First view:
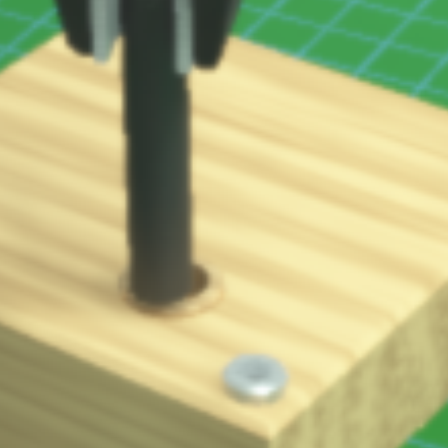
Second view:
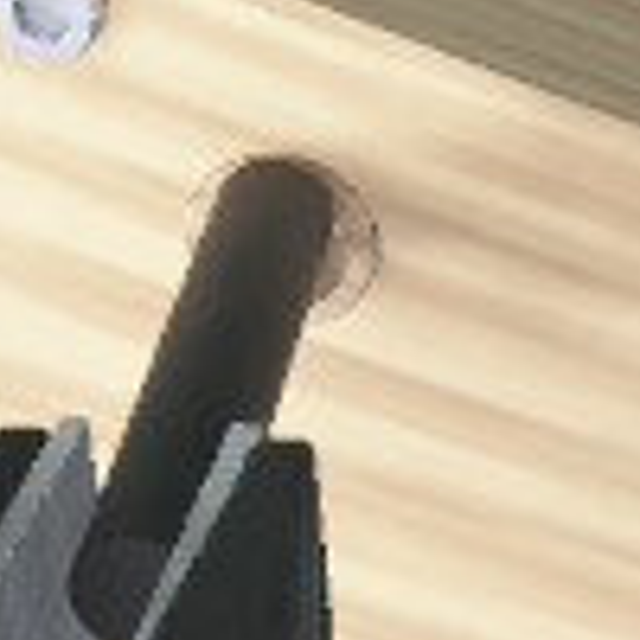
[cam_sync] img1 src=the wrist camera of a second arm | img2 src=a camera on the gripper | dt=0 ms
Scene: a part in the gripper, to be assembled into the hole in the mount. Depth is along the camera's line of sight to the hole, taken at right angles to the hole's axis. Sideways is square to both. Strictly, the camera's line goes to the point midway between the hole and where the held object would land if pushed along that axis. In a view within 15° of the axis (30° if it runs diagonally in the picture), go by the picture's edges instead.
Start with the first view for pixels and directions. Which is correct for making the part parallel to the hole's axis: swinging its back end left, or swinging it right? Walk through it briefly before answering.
Tip at (161, 284)
30 mm back along its center line: (154, 43)
If it were straight, that would be at (164, 40)
The difference has a component of 9.4 px left
At about 9.87 px/mm, that's 9.4 / 9.87 = 1.0 mm
Its back end leans asin(1.0 / 30) = 2° that way, so its tip points right
=> right
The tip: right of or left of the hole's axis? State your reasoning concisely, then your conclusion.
Tip at (161, 284), hole at (171, 279)
Gap along the axis ≈ 1.4 mm
Pushed straight in, it lands at (161, 295)
Its miss has a component of 10.1 px left
Scale that way ≈ 9.22 px/mm
Offset = 10.1 / 9.22 = 1.1 mm
=> left
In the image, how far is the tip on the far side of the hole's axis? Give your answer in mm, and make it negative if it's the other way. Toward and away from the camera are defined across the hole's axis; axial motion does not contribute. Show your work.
The first view: tip at (161, 284), hole at (171, 279)
The second view: tip at (275, 212), hole at (278, 249)
Let g be the gap along the axis, d the offset away from the first view's camera, and s the offset to the right in the first view
s ≈ -1.1 mm
In the first view it looks -0.6 mm out along the axis: 0.83 g + 0.56 d = -0.6
In the second view it looks -0.9 mm across the axis (right is positive): 0.58 d - 0.82 s = -0.9
Solving: g = 1.4 mm, d = -3.1 mm
=> -3.1
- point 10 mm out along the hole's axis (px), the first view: (172, 201)
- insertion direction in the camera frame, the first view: [0.01, 0.84, 0.54]
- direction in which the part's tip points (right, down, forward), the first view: [0.04, 0.83, 0.56]
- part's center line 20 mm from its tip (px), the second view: (209, 398)
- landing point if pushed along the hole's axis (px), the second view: (279, 200)
